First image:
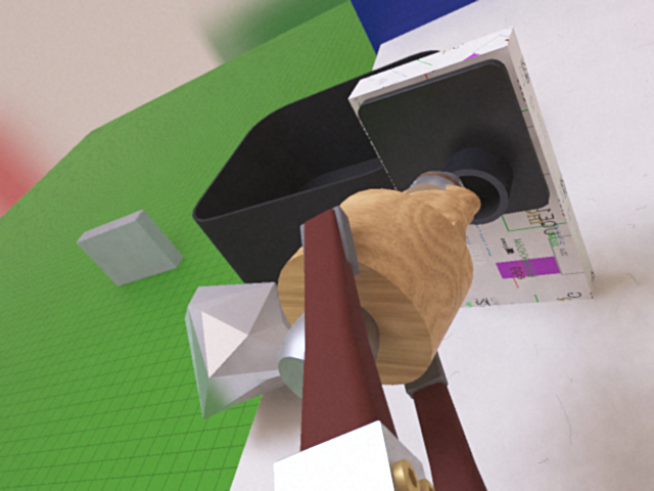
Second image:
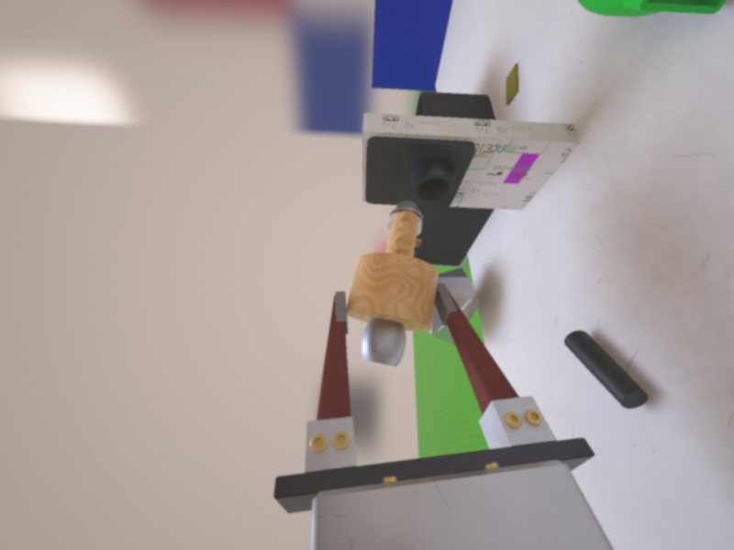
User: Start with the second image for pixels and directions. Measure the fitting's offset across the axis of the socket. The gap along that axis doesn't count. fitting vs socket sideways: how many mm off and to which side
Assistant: 17 mm, left
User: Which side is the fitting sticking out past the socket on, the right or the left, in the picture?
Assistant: left
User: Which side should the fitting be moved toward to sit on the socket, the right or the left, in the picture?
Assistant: right
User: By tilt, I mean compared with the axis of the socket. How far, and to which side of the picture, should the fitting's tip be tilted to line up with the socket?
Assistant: 10° to the left
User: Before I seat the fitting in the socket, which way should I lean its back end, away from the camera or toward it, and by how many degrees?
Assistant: Toward the camera, by 5 degrees.
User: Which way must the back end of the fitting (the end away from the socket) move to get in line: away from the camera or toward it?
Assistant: Toward it
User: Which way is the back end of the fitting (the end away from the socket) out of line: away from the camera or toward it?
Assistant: Away from the camera
